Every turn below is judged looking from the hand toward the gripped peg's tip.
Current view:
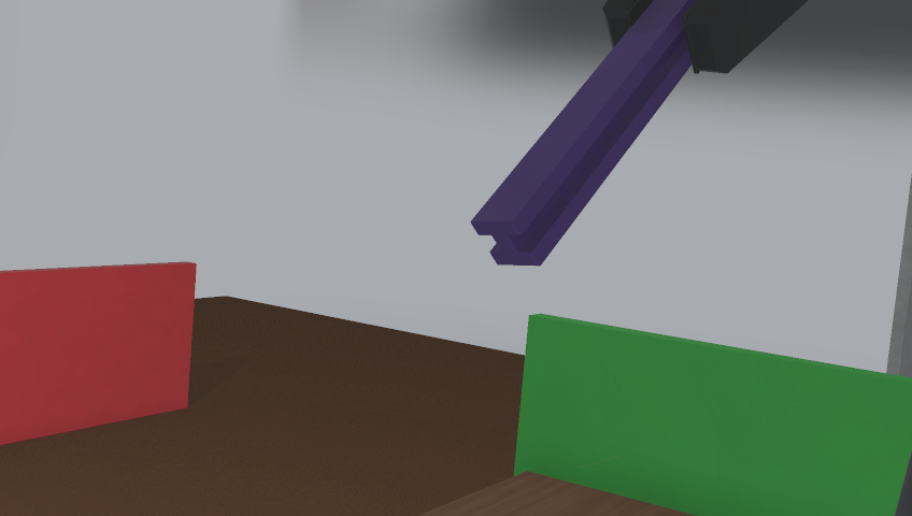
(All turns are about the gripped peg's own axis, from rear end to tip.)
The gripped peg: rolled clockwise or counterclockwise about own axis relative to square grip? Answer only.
clockwise
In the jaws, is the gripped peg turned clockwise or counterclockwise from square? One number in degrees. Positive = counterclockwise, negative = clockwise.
-14
